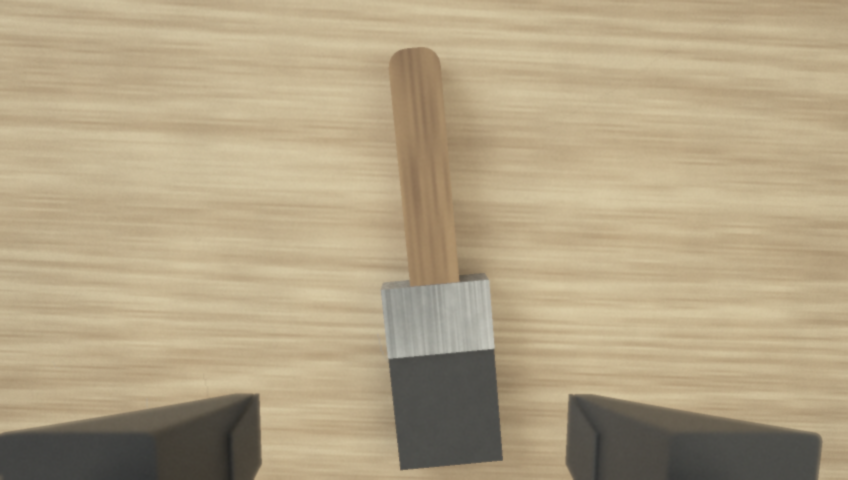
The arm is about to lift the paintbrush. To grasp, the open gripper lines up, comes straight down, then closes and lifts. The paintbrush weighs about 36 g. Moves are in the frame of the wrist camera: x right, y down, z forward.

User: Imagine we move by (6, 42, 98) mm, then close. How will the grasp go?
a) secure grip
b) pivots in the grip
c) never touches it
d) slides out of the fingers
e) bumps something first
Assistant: a

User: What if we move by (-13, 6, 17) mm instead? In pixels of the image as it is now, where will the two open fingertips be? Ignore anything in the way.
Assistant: (227, 429) and (494, 429)
